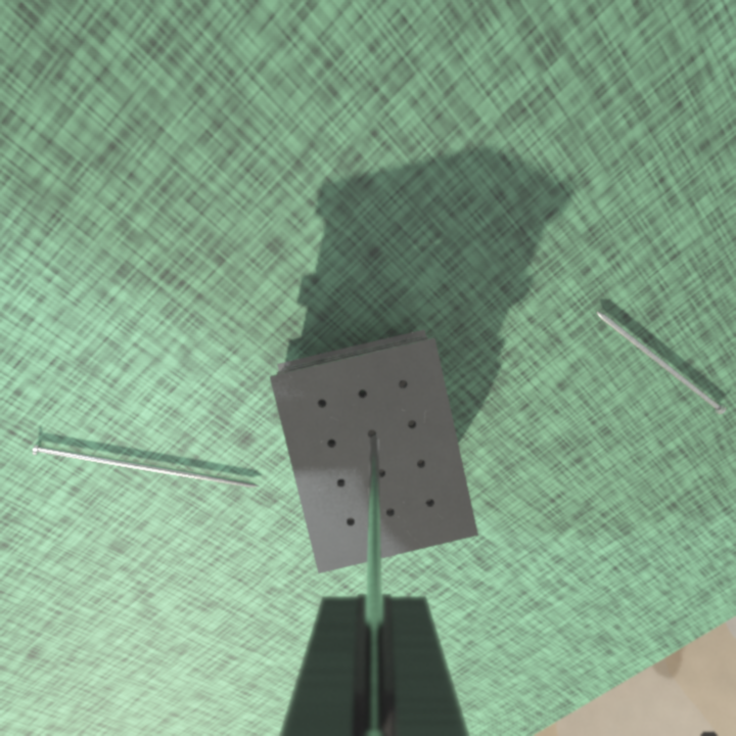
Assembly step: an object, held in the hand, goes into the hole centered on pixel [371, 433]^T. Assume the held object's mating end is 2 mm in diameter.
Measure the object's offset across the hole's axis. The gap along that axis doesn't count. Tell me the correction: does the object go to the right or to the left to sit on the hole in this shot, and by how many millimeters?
To the right, 1 millimeter
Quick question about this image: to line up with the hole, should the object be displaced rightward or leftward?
It should be displaced rightward.
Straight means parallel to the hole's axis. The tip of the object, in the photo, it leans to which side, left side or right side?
right
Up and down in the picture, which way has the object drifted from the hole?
Up
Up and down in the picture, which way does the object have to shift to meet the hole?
Down
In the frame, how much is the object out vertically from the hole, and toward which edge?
6 mm, toward the top edge
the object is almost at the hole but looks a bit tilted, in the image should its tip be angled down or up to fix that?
its tip should be angled down.
